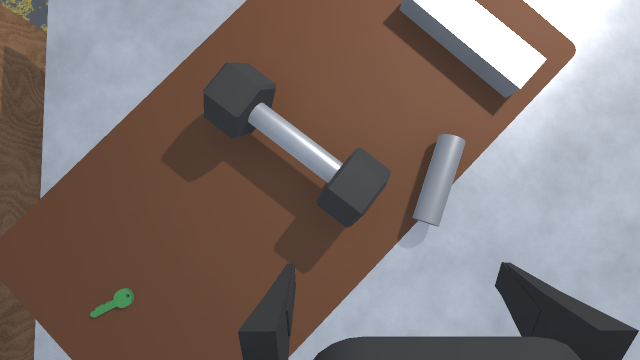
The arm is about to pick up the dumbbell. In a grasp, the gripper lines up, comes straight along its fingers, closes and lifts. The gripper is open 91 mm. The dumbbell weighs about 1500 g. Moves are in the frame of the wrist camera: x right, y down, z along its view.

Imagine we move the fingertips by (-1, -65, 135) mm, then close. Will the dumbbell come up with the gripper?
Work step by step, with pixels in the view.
Open fingertips: (305, 155) and (408, 154)
Their height above the table: 57 mm
Way in: clear.
The fingers overlap it by 9 mm from their tips.
They meet a corner or a slope.
That's too steep for friction to hold.
Answer: No.
